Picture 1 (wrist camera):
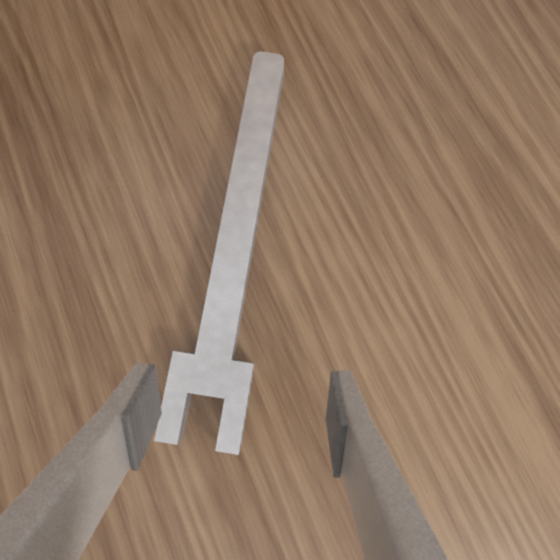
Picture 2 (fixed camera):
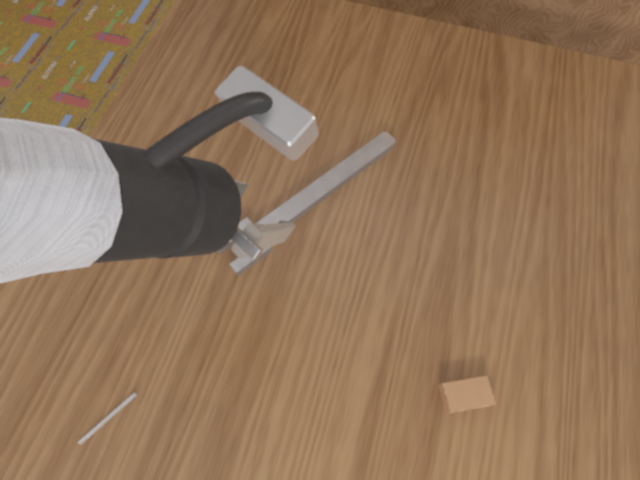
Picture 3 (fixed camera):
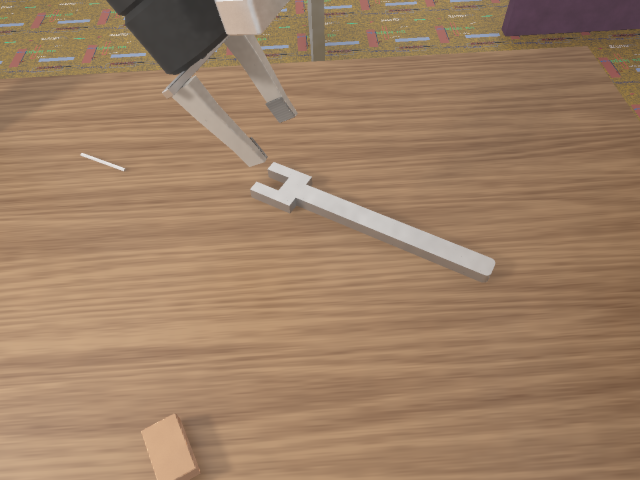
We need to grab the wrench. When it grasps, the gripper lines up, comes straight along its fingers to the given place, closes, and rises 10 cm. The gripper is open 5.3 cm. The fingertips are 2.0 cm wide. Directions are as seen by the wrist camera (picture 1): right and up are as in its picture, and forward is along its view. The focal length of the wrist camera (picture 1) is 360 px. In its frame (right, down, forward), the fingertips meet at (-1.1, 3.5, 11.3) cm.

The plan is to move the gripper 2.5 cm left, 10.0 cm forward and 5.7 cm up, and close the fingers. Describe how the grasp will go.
It's held firmly, and lifts cleanly.
